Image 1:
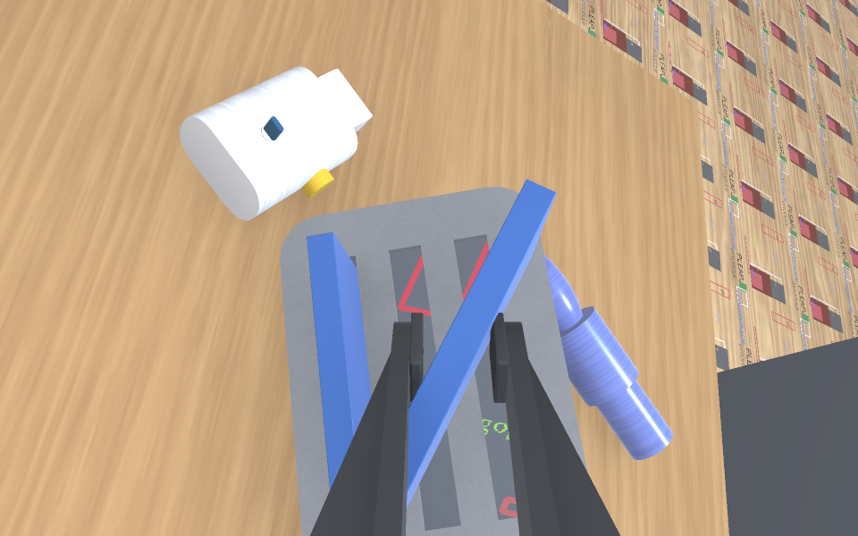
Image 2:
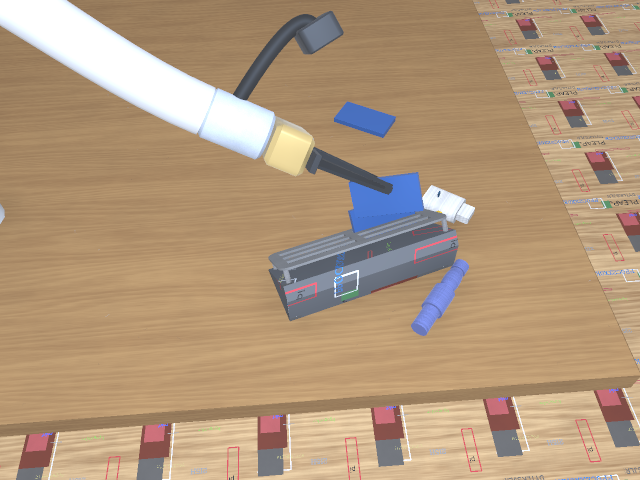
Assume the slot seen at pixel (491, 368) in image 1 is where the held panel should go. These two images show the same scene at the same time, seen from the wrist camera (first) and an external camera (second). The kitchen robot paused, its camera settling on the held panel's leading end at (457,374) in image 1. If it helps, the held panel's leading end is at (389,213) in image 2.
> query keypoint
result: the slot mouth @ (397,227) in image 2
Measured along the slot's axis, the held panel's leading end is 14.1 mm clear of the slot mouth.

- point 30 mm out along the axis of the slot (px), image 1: (490,346)
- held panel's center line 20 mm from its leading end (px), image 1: (460,357)
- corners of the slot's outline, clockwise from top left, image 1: (453,239), (486,234), (535,514), (498,520)
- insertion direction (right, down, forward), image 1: [0.09, 0.30, 0.95]
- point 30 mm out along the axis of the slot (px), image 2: (391,198)
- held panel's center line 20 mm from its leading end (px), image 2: (385,194)
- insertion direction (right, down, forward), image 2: [0.24, 0.94, 0.23]
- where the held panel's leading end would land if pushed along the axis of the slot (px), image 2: (392,226)
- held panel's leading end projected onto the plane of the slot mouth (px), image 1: (460,382)
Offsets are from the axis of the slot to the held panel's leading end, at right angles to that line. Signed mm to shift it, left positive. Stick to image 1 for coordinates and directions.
-8 mm
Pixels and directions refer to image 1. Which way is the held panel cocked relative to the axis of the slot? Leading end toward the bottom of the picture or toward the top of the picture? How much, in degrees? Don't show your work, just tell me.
1° down
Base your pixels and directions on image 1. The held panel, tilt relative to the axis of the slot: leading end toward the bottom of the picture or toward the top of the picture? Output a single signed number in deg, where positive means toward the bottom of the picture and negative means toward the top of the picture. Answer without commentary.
1
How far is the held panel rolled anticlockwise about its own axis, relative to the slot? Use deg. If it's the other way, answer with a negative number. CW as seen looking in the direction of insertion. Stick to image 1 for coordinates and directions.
-35
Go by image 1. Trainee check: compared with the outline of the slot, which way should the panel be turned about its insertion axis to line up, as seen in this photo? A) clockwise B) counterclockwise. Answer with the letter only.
B
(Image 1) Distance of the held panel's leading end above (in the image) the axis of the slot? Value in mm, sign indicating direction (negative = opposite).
-3
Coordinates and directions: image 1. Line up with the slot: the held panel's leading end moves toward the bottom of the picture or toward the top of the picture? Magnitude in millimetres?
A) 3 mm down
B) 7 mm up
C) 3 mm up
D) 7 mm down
C
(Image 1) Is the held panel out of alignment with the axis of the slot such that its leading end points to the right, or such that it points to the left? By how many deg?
5° left
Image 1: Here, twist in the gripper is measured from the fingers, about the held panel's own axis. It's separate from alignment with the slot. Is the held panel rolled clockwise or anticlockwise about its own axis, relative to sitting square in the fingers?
clockwise
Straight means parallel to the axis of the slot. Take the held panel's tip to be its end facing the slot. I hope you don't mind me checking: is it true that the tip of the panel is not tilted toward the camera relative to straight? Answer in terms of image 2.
Yes
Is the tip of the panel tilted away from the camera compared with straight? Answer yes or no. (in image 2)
yes
